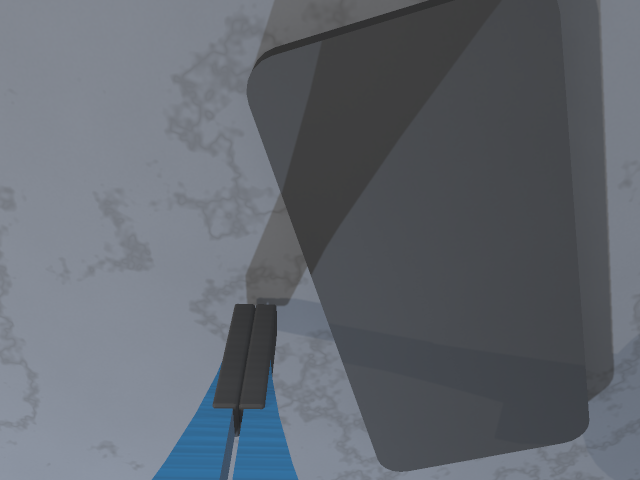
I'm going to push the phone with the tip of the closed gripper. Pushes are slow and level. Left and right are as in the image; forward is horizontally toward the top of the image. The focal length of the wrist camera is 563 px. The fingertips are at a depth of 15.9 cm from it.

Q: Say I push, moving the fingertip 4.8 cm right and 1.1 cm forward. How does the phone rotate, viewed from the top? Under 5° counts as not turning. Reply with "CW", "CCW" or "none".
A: none
